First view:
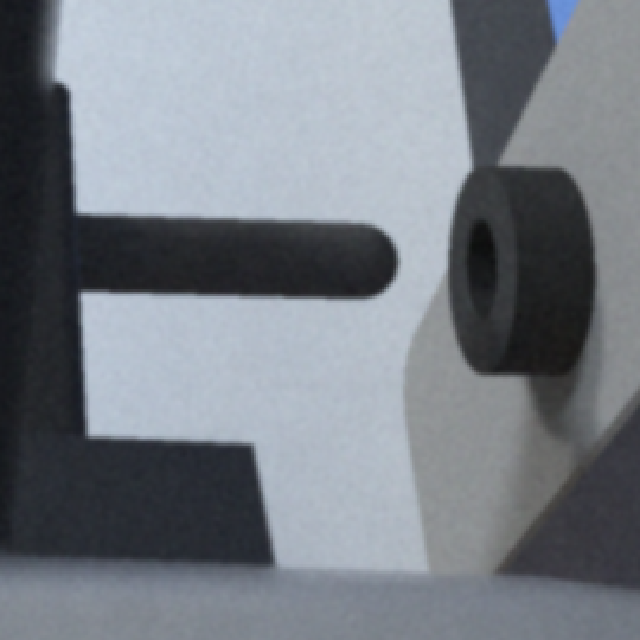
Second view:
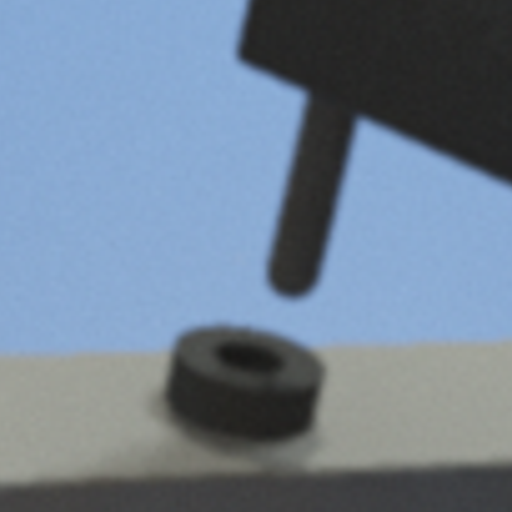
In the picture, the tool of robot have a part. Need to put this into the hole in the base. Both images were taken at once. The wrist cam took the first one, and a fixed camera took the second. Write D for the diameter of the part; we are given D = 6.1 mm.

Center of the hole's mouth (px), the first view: (479, 269)
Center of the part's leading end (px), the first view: (396, 262)
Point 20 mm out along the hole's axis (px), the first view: (235, 263)
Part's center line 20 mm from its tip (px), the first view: (145, 254)
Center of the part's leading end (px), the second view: (287, 297)
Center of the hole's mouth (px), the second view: (249, 357)
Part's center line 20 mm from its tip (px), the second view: (328, 124)
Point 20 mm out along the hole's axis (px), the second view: (285, 187)
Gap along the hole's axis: 0.0076 m
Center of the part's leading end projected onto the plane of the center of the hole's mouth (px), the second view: (273, 360)
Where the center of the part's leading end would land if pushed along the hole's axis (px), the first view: (490, 264)

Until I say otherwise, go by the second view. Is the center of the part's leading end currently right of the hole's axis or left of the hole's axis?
Right

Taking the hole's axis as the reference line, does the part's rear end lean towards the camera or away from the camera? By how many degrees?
0 degrees
